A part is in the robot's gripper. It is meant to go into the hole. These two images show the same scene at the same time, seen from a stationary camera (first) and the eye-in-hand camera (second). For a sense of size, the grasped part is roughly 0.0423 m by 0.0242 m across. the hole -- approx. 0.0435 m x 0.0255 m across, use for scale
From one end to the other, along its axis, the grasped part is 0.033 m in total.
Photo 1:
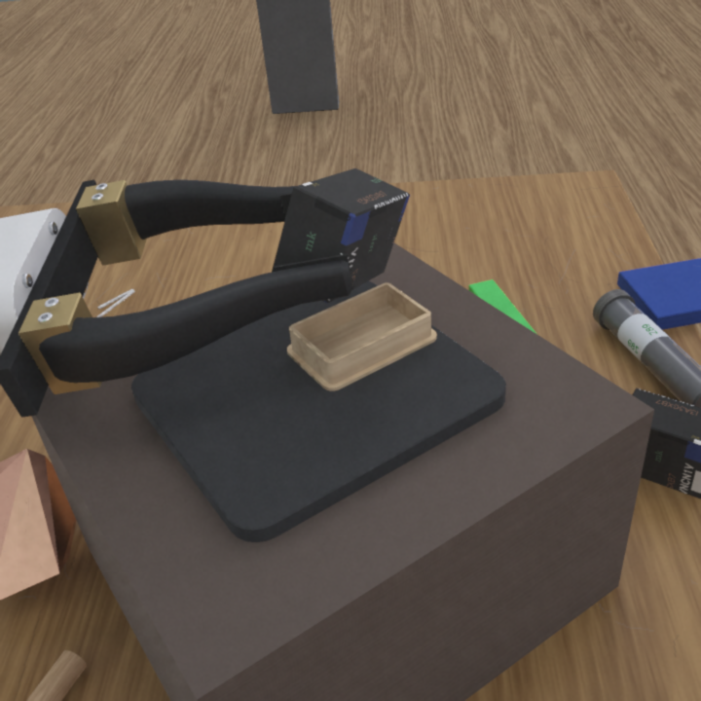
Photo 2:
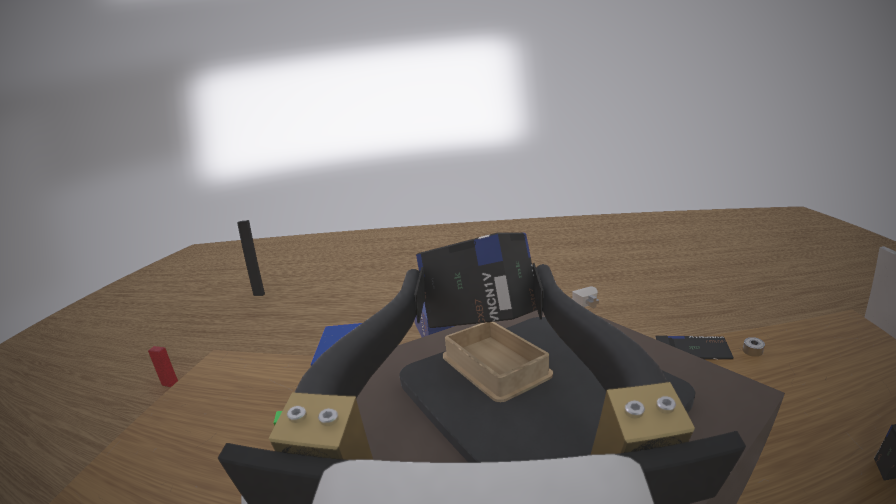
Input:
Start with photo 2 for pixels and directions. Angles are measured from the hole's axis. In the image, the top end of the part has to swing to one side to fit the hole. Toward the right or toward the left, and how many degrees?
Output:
Toward the right, 7°

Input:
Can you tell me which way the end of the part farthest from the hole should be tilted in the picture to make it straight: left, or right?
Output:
Right

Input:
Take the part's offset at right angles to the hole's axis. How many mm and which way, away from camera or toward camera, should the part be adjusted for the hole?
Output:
9.7 mm away from the camera.

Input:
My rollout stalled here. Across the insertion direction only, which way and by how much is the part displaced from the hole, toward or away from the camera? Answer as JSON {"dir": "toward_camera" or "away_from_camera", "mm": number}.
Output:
{"dir": "toward_camera", "mm": 9.7}

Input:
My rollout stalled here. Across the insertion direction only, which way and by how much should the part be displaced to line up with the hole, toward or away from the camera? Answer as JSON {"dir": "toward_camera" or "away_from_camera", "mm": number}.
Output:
{"dir": "away_from_camera", "mm": 9.7}

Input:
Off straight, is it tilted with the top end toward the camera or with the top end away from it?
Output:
Top away

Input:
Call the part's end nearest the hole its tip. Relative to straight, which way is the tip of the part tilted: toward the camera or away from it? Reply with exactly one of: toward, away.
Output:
toward

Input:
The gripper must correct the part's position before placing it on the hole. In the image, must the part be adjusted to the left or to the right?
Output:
To the right

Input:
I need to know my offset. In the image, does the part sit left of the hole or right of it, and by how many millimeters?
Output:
Left of it, 3.9 mm

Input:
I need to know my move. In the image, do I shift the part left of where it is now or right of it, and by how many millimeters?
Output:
Right of it, 3.9 mm
